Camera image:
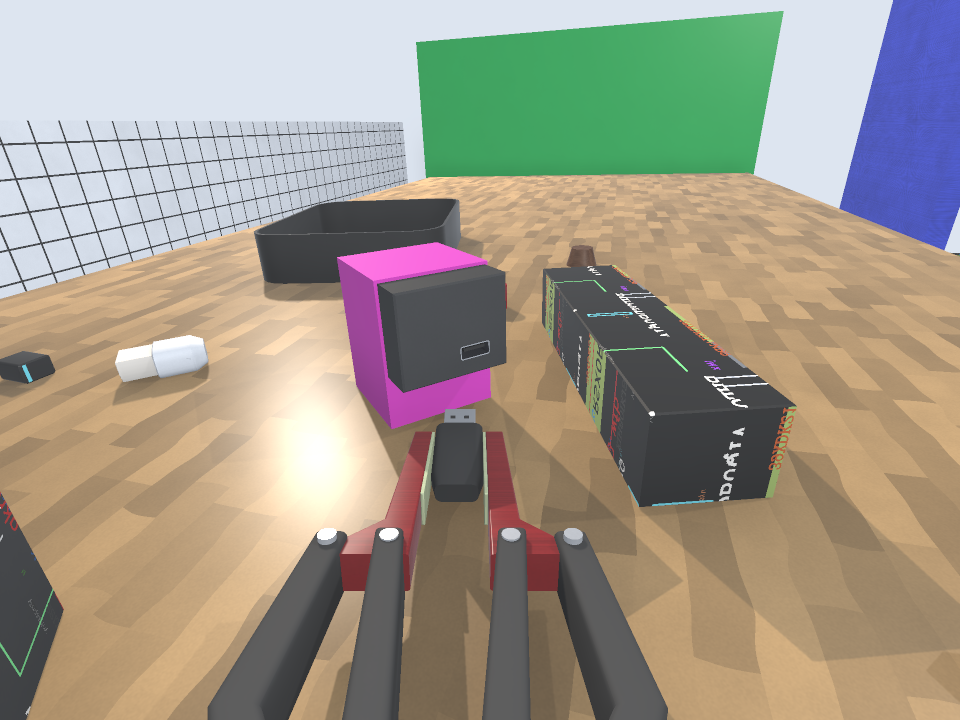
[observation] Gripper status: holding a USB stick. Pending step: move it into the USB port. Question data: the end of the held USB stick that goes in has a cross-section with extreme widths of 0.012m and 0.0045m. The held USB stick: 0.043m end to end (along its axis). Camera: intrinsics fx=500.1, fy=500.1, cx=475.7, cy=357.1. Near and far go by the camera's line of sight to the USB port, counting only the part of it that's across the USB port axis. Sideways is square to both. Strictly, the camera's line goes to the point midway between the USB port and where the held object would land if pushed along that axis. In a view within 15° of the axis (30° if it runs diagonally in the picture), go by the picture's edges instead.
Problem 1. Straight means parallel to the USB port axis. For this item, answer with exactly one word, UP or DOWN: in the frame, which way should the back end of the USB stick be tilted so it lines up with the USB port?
UP

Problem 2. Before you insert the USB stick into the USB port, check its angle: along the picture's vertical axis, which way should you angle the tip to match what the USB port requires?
Down

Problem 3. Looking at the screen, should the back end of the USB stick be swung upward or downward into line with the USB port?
upward

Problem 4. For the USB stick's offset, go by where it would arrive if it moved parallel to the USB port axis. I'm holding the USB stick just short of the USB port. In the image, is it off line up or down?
down

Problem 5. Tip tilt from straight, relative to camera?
18° away from the camera.

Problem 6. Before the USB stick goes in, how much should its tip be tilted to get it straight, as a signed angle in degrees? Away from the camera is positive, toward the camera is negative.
-18°
